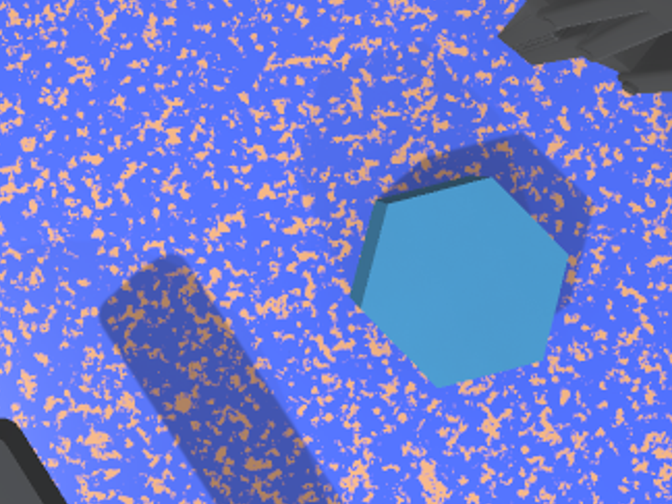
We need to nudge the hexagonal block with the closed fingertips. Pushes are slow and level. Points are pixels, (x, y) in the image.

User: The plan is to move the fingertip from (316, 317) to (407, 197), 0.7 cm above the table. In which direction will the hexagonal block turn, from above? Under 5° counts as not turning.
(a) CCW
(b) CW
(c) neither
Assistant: b

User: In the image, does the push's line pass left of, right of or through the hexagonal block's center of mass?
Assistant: Left of it

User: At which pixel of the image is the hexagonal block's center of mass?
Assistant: (454, 276)

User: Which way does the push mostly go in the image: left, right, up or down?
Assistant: up
